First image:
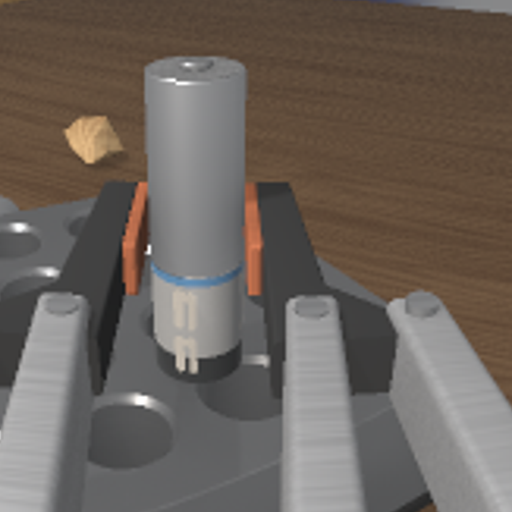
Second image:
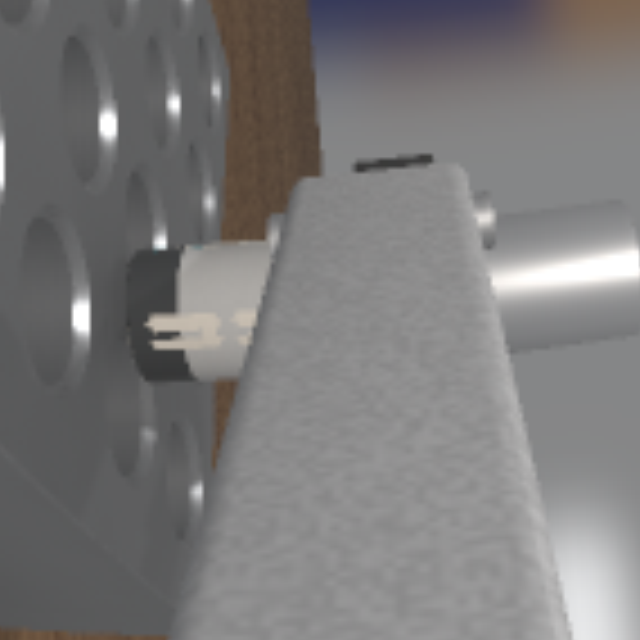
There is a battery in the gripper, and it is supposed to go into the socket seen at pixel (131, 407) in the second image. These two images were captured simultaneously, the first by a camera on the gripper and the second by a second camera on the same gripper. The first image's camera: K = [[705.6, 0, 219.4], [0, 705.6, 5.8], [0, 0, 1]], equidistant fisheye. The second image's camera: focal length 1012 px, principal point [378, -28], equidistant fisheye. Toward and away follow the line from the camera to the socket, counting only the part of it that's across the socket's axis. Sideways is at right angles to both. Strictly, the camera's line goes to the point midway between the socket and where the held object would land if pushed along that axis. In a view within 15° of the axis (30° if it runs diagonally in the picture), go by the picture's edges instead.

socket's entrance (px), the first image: [249, 385]
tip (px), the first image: [199, 357]
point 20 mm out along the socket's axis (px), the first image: [251, 310]
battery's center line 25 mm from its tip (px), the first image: [197, 260]
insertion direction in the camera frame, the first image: [0.00, 0.98, 0.17]
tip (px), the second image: [144, 316]
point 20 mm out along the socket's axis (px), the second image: [278, 401]
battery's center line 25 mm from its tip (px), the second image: [327, 303]
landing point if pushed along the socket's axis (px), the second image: [125, 316]
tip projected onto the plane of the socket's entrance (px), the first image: [199, 367]
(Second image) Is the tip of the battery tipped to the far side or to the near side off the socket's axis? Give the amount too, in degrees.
0°
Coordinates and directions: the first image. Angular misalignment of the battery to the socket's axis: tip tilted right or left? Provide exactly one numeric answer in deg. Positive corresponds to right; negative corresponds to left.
0
